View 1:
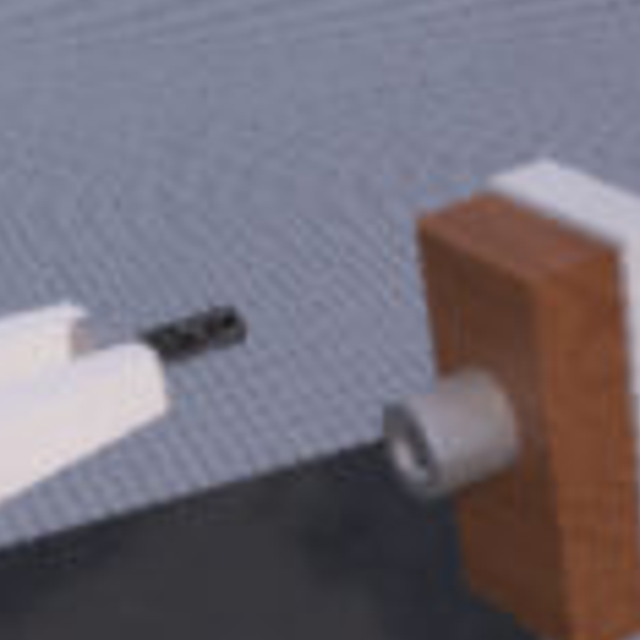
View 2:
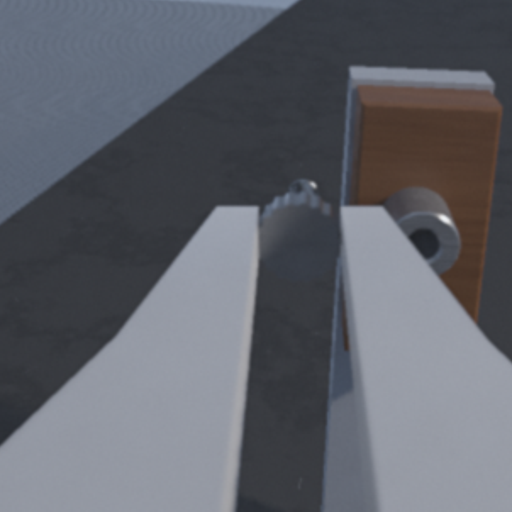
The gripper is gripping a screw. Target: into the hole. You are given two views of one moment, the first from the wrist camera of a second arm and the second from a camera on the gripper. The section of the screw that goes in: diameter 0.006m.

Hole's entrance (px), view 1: [409, 451]
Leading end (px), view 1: [236, 322]
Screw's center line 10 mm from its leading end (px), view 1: [173, 342]
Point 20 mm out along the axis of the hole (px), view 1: [286, 503]
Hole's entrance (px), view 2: [422, 246]
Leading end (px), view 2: [302, 193]
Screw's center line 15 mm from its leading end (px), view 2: [300, 224]
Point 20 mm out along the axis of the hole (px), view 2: [438, 296]
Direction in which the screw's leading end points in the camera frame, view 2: [0.09, -0.25, 0.97]
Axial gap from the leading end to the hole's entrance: 10.4 mm
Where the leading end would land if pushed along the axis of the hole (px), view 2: [302, 172]
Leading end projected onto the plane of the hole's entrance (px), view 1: [299, 299]
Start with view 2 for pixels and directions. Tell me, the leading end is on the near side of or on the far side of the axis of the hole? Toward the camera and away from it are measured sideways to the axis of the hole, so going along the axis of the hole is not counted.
Near side
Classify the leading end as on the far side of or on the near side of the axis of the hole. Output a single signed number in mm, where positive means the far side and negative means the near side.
-20.5
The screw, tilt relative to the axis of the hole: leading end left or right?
Right
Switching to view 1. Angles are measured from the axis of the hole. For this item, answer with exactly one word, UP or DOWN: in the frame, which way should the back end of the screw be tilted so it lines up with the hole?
DOWN
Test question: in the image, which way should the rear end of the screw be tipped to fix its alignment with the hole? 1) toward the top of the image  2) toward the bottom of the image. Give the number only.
2
